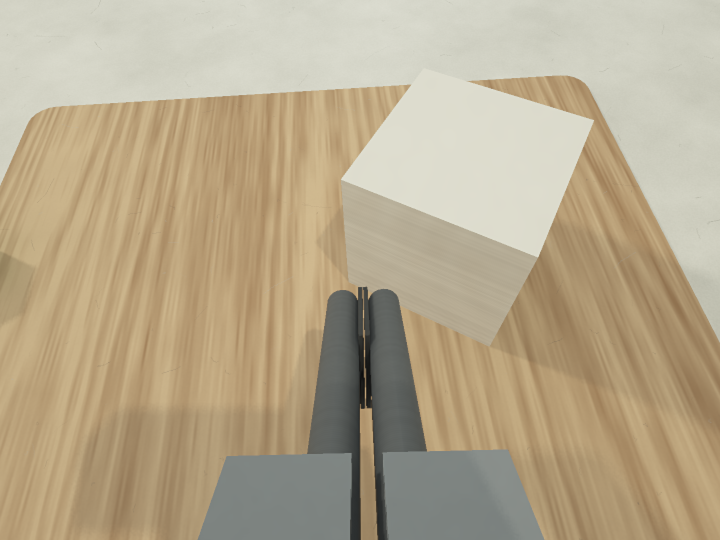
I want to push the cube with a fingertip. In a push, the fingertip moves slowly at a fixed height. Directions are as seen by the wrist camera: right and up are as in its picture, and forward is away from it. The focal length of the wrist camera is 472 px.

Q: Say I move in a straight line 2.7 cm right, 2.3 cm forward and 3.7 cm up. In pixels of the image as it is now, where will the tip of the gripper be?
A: (443, 202)

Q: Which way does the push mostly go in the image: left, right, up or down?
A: up

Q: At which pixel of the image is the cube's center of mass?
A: (457, 210)

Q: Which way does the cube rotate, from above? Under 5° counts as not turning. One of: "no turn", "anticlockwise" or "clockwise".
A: no turn

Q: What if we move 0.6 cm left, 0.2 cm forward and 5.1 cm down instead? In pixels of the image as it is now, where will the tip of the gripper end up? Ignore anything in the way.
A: (344, 493)
